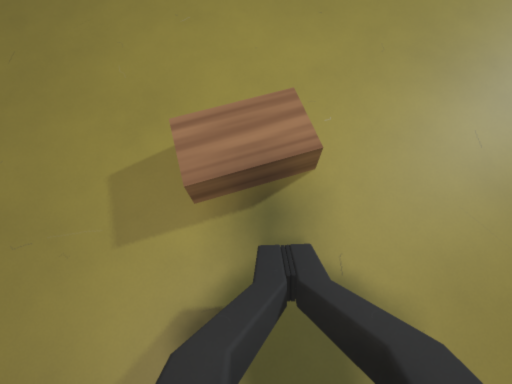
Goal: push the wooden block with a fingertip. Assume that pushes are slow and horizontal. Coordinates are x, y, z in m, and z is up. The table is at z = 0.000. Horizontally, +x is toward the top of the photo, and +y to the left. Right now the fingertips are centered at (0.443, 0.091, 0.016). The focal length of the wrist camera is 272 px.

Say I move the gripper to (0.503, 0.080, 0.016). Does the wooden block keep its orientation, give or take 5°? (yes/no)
no
